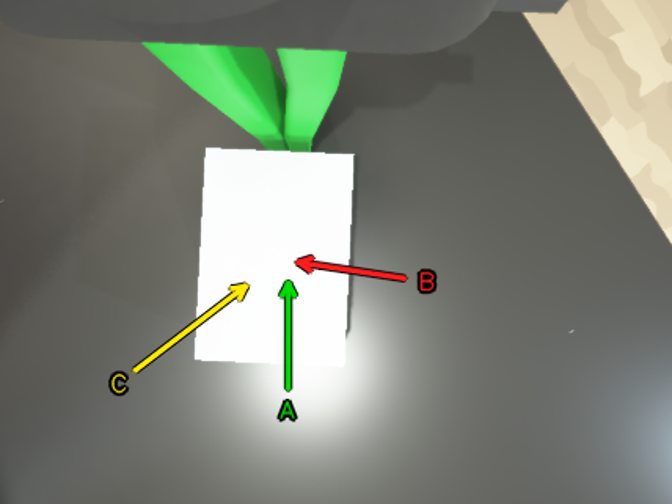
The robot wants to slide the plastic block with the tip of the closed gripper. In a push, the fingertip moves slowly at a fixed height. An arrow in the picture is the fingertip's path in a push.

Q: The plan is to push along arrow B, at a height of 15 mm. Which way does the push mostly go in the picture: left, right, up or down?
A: left

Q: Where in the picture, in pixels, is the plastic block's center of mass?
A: [282, 259]

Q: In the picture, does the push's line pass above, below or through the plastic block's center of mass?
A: Through it

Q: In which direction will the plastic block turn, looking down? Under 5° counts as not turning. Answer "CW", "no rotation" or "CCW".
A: no rotation
